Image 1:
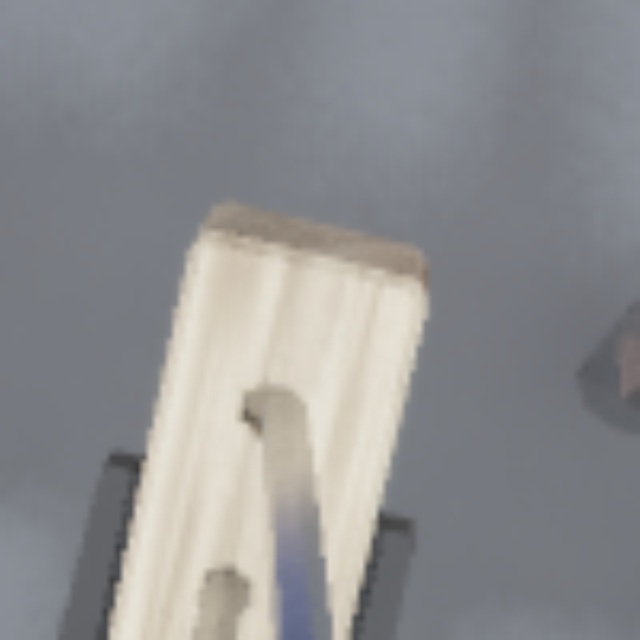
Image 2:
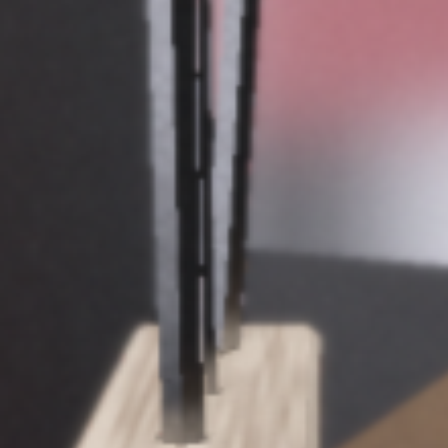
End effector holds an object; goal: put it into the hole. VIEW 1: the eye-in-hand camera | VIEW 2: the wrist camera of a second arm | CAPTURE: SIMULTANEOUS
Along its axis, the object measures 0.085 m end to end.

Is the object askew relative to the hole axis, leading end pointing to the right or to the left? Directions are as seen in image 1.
Left
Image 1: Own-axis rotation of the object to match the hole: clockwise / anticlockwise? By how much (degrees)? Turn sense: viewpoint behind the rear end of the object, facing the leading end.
Hard to tell from this view: somewhere between 6 deg clockwise and 26 deg anticlockwise. A closer look or another angle would help.
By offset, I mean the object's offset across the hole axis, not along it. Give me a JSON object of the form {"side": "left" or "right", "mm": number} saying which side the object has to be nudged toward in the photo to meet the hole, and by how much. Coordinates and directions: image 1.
{"side": "left", "mm": 1.4}
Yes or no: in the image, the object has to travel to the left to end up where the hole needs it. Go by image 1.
Yes
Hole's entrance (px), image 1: (266, 411)
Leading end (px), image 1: (283, 409)
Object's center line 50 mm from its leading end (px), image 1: (299, 602)
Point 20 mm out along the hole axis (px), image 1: (249, 471)
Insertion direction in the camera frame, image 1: [-0.05, -0.32, 0.95]
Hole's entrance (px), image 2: (208, 351)
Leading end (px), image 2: (222, 347)
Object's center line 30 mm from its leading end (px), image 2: (241, 22)
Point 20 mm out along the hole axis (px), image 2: (204, 137)
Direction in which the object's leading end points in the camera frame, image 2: [-0.07, 0.95, 0.29]
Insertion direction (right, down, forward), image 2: [0.00, 0.96, 0.29]
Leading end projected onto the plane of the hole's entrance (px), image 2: (222, 350)
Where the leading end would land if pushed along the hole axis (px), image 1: (283, 409)
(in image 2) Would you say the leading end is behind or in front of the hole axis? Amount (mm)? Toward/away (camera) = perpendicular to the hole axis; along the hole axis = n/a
Behind, 0.4 mm
